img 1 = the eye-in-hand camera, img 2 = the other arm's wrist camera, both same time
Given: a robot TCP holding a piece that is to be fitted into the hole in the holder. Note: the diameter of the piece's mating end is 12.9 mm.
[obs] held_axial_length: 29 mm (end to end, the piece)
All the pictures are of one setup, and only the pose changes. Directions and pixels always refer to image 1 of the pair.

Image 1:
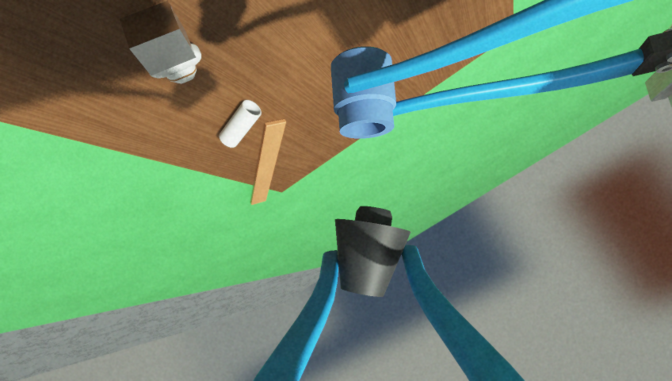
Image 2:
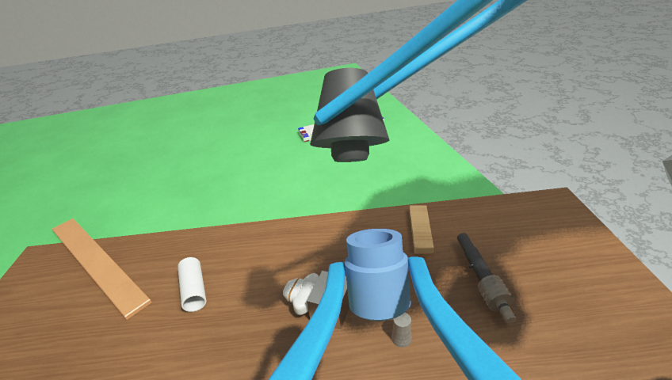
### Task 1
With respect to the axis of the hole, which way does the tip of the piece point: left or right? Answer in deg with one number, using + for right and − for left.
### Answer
14
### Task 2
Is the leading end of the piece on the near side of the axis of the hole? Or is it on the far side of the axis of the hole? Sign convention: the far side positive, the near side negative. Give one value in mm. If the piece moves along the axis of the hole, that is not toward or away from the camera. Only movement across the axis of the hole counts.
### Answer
5.5
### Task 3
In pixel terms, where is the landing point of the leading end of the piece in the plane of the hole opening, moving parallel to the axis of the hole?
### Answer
(368, 134)

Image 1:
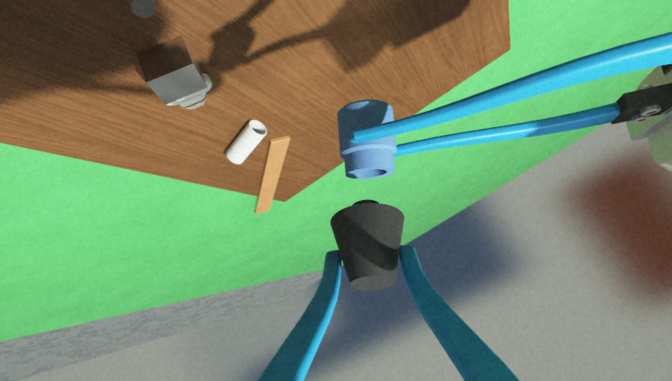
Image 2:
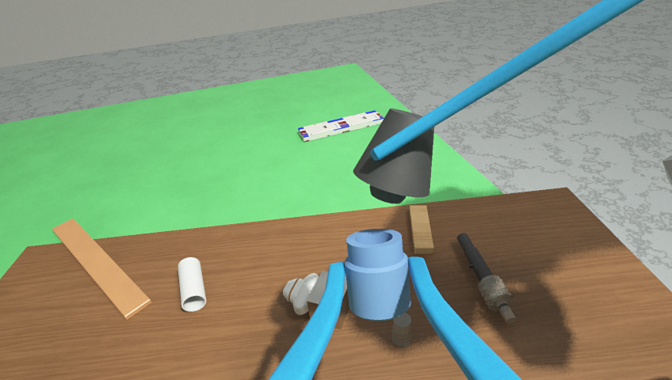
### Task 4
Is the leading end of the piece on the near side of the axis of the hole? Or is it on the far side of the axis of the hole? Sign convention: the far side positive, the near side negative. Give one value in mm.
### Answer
-4.8
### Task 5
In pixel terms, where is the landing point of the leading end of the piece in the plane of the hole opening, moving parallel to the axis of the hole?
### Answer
(362, 171)

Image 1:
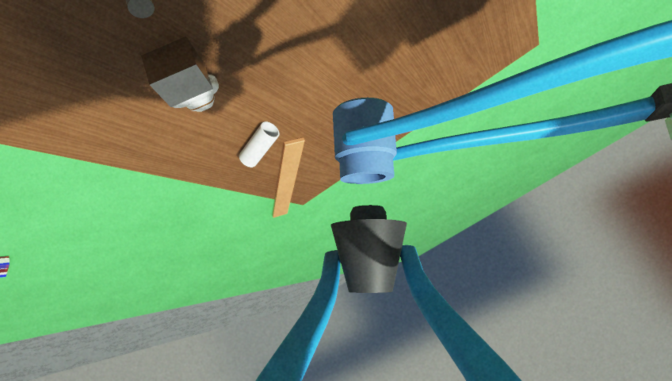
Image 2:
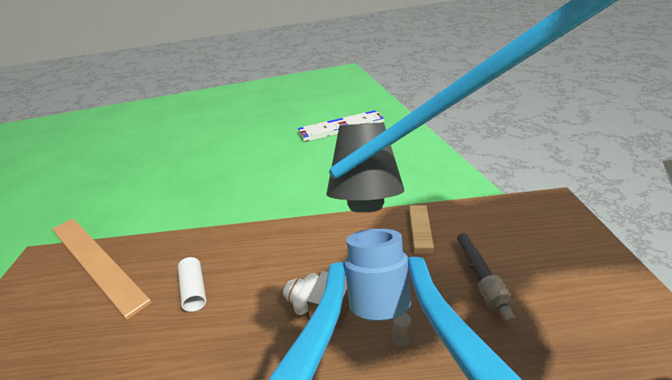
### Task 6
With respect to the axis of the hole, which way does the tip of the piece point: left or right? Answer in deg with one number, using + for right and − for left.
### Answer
2
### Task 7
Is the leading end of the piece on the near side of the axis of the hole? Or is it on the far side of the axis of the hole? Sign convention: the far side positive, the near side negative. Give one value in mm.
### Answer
2.0
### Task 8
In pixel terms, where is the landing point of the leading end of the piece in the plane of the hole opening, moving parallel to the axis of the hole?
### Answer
(366, 179)
